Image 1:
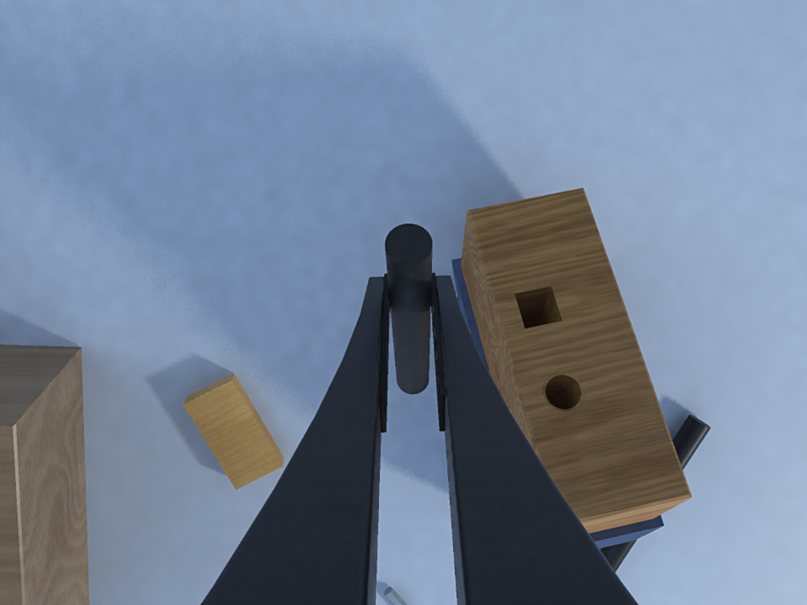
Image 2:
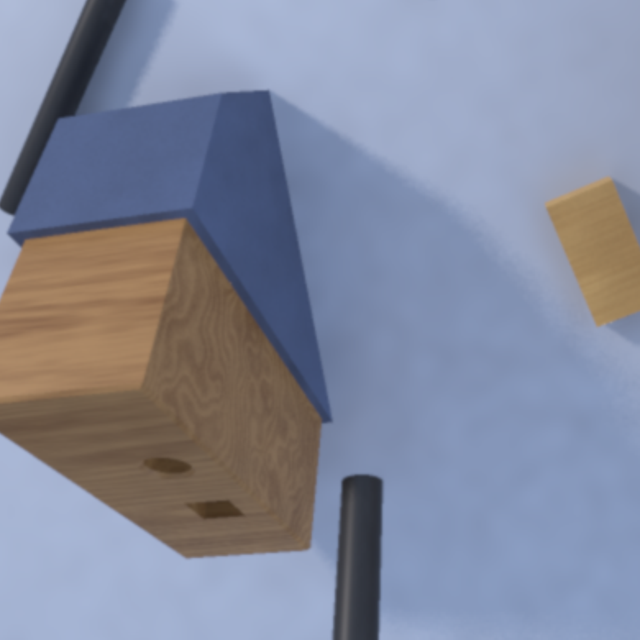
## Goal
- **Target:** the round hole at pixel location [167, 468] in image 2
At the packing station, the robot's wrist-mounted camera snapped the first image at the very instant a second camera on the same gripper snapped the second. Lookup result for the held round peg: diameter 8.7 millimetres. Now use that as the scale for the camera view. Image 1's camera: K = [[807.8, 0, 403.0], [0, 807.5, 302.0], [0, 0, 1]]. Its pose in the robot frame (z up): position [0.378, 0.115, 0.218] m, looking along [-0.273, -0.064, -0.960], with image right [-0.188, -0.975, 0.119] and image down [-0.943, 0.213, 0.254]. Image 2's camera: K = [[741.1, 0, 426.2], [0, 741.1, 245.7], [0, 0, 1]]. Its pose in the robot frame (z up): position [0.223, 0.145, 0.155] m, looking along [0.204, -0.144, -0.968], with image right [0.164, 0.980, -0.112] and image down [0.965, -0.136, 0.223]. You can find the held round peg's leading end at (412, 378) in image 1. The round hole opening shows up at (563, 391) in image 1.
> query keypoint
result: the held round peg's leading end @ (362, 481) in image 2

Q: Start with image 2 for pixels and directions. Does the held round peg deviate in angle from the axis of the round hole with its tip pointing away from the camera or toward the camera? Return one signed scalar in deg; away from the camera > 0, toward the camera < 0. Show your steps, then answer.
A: Tip at (362, 481)
20 mm back along its center line: (358, 584)
If it were straight, that would be at (357, 584)
The difference has a component of 0.6 px away from the camera
At about 1.58 px/mm, that's 0.6 / 1.58 = 0.4 mm
Its tail end leans asin(0.4 / 20) = 1° that way, so its tip points toward the camera
Answer: -1

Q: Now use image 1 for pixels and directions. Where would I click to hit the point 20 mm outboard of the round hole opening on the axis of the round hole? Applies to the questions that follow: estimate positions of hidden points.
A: (577, 366)

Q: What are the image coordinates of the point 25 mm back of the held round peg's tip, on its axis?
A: (411, 344)

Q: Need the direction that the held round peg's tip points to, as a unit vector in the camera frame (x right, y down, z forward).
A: [0.02, 0.41, 0.91]

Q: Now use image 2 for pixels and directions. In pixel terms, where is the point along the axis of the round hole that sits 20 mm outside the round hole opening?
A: (144, 571)

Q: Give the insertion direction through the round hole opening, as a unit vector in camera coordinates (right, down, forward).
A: [-0.01, -0.78, 0.63]

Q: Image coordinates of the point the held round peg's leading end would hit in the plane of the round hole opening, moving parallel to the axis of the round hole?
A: (362, 475)

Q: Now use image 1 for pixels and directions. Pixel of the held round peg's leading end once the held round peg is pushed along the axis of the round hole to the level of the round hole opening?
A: (412, 380)

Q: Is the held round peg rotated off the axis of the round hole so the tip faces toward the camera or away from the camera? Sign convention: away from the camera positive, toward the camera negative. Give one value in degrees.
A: -1
